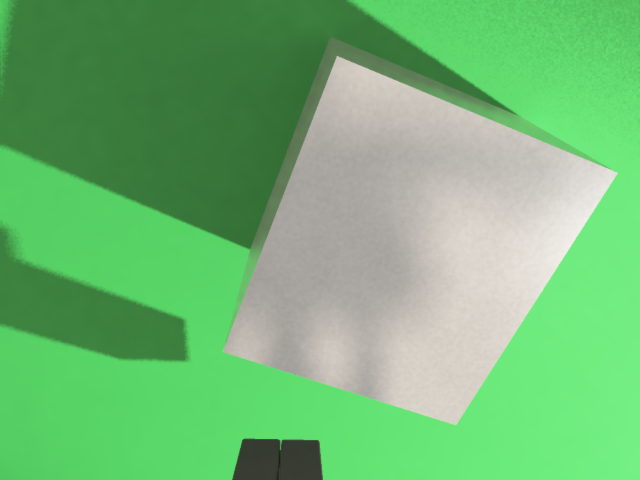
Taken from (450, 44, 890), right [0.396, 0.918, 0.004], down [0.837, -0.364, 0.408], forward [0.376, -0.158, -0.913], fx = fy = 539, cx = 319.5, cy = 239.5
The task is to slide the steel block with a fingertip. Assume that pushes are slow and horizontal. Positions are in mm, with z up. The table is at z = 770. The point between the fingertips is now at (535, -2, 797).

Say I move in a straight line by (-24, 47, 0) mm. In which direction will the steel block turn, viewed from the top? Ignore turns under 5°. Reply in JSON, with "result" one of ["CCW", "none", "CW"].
{"result": "CCW"}

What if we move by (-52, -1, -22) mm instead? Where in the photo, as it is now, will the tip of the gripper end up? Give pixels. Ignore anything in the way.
(186, 233)
